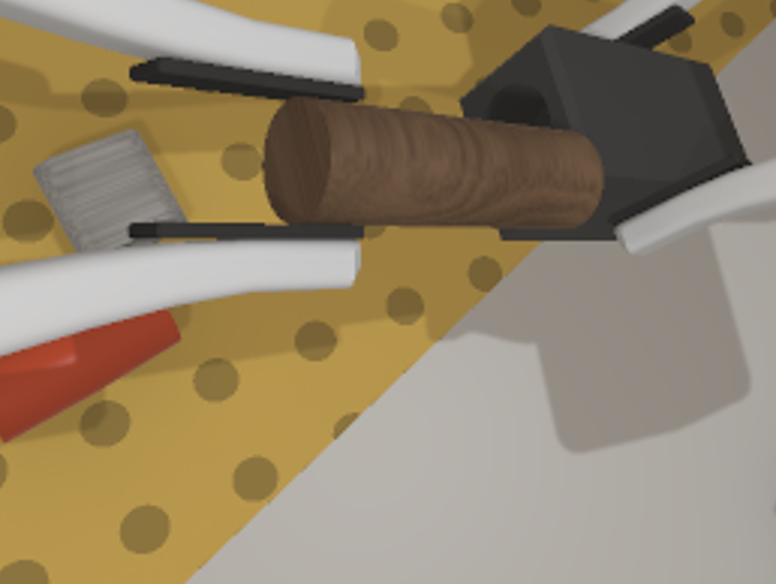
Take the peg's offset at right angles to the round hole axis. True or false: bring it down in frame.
False

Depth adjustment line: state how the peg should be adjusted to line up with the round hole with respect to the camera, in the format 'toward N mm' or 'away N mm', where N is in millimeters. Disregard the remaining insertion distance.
away 15.7 mm
